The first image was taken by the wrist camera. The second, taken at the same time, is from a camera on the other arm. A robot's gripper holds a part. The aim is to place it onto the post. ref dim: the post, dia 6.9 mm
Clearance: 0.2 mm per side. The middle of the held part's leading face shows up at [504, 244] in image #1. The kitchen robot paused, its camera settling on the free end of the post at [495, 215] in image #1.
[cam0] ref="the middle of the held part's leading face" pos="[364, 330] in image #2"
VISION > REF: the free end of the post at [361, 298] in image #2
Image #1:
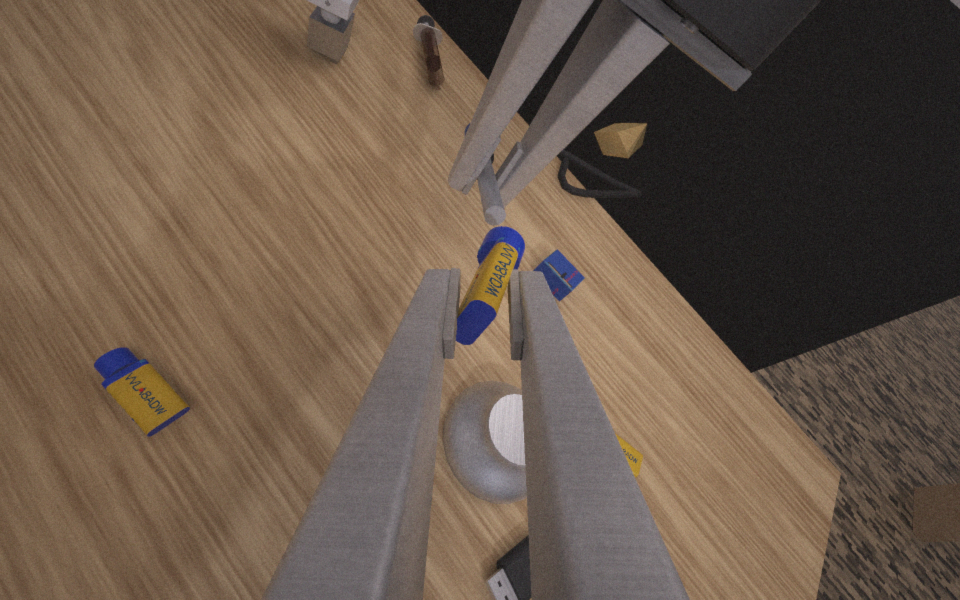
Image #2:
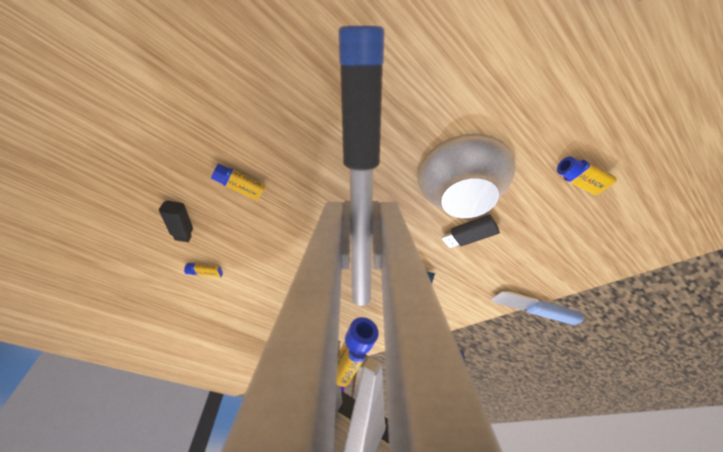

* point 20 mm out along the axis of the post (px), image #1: [502, 249]
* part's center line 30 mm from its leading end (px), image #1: [476, 311]
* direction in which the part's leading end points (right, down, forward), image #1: [0.26, -0.63, 0.73]
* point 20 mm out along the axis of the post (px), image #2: [361, 337]
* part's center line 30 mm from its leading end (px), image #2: [345, 364]
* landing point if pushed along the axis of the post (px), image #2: [364, 298]
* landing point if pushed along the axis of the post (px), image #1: [498, 217]
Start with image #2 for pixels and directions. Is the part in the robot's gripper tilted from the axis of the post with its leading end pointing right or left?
right
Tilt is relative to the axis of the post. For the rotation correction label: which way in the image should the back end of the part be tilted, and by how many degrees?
Right, 17°
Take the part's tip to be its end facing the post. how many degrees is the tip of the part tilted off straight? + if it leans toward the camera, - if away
+11°
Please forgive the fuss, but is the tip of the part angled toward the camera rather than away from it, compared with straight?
Yes
